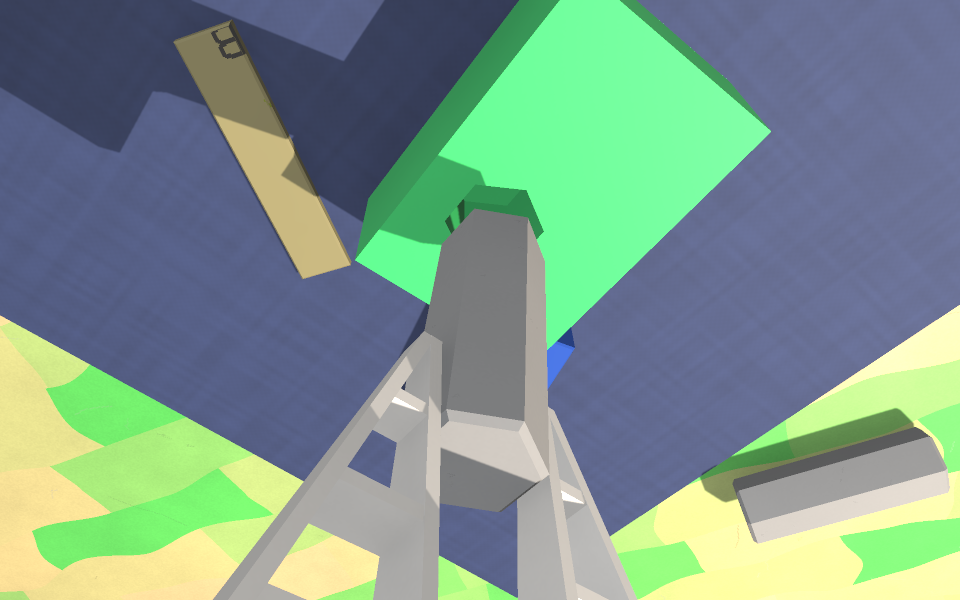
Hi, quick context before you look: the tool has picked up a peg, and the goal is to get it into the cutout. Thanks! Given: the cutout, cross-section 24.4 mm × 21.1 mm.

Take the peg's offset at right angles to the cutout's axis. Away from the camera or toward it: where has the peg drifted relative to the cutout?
Toward it

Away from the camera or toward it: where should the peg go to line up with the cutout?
Away from it

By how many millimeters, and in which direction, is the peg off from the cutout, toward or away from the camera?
1 mm toward the camera

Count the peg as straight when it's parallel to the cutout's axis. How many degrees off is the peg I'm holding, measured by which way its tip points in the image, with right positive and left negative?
4.3°

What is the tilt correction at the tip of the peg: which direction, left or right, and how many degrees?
Left, 4.3°
